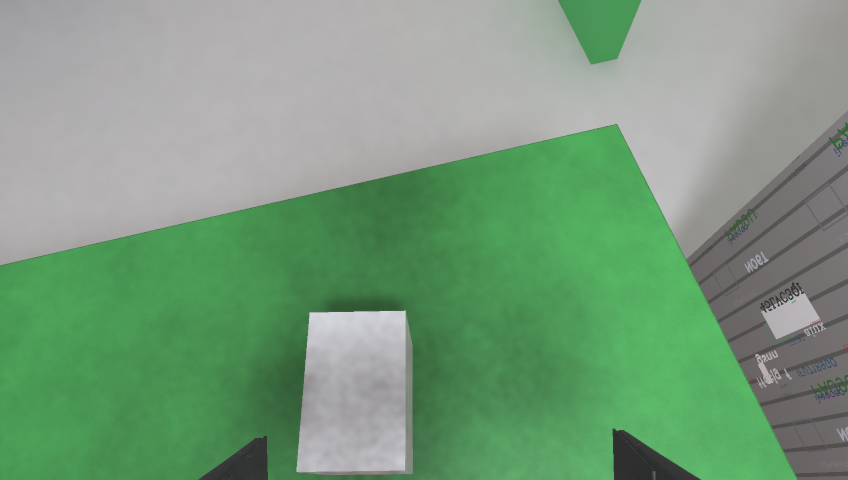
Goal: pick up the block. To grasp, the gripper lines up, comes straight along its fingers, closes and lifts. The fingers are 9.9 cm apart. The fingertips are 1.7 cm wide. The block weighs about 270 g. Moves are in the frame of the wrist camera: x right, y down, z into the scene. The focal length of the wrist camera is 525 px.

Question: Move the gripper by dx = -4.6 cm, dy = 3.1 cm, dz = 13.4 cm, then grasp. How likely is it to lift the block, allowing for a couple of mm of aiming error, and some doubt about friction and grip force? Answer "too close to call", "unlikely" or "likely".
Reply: likely

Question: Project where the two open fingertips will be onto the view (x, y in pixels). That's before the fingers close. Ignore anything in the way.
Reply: (256, 416) and (438, 412)

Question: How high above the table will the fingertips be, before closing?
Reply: 4.5 cm
